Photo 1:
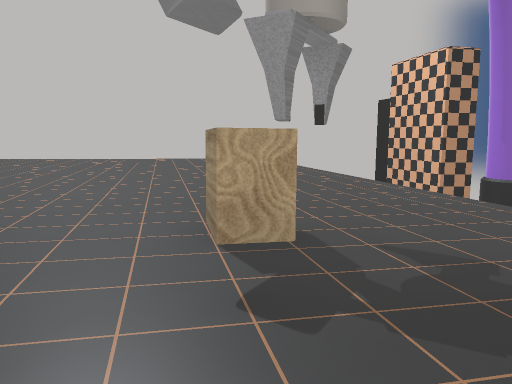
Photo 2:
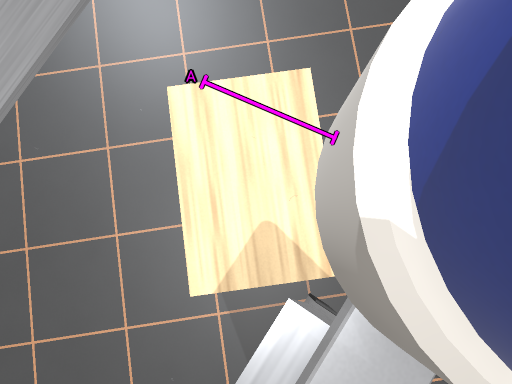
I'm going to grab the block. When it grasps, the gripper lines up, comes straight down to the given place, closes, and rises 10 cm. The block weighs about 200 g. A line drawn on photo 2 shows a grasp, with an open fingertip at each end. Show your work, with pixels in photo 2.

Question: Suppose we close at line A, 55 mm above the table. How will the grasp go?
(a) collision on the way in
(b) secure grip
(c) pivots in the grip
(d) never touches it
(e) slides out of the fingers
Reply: Open fingertips: [203, 81] and [334, 137]
Way in: clear.
The fingers overlap it by 23 mm from their tips.
They meet a corner or a slope.
That's too steep for friction to hold.
Answer: e
